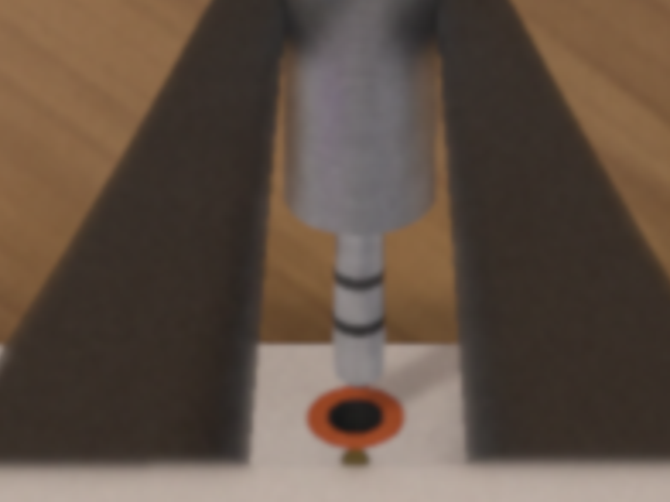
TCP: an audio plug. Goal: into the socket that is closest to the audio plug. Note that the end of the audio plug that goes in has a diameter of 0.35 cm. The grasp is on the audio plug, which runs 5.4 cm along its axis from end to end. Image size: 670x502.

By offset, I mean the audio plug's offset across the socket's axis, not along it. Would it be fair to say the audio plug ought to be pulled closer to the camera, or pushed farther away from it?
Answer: pulled
